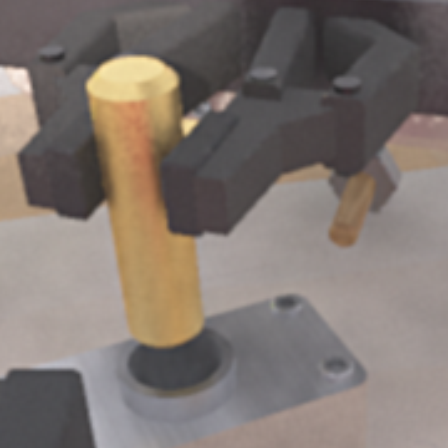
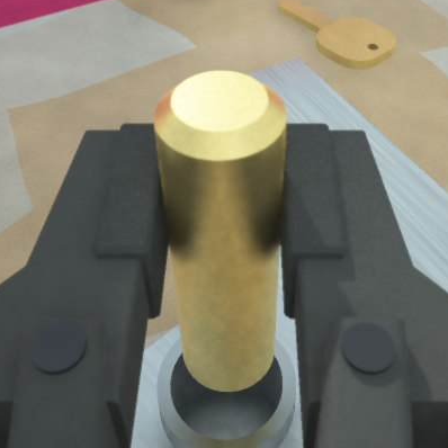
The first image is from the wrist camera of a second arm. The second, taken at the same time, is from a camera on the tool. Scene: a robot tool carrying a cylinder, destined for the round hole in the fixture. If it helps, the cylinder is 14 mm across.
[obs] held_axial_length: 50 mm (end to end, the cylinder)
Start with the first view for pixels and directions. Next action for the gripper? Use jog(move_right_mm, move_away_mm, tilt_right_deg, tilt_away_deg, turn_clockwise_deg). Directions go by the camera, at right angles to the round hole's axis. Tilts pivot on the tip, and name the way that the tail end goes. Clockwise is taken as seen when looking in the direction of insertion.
jog(0.8, 0.4, 0, 0, 0)
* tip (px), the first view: [167, 330]
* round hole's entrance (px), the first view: [175, 359]
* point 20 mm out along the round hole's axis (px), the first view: [163, 271]
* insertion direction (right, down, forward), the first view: [0.02, 0.78, 0.62]
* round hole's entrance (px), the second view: [226, 381]
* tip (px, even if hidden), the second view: [228, 353]
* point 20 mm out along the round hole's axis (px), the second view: [223, 310]
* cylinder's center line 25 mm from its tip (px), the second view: [225, 252]
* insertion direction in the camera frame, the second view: [0.00, 0.77, 0.64]
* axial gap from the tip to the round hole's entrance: 7 mm
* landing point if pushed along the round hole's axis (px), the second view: [229, 377]
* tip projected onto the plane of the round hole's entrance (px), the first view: [171, 361]
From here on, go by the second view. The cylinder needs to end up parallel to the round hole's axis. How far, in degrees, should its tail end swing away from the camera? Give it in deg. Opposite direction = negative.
0
